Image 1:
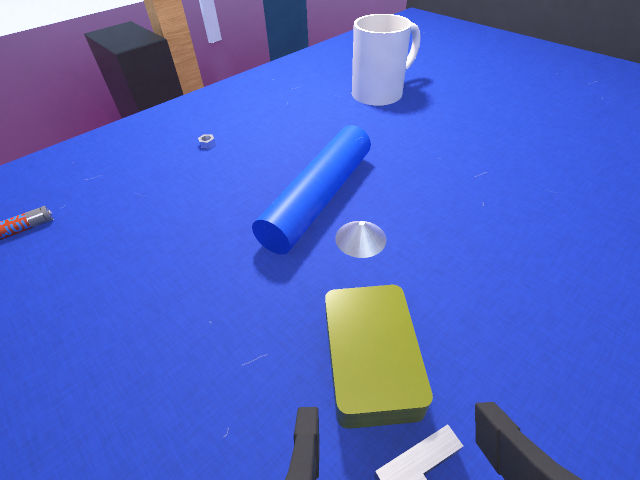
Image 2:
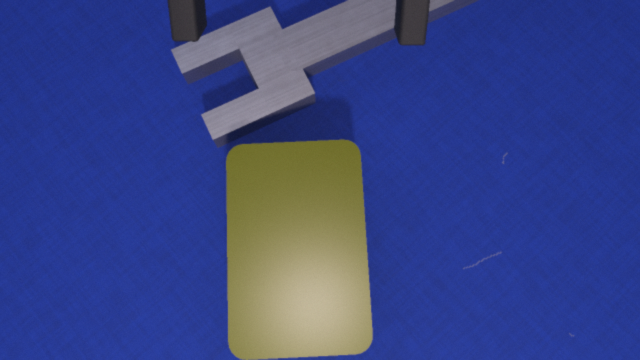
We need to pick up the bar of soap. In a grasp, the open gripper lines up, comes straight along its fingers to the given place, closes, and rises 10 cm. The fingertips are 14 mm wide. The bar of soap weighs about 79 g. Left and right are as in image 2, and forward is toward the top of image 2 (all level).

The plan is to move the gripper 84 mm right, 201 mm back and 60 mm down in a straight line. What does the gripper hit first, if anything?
The plastic rod
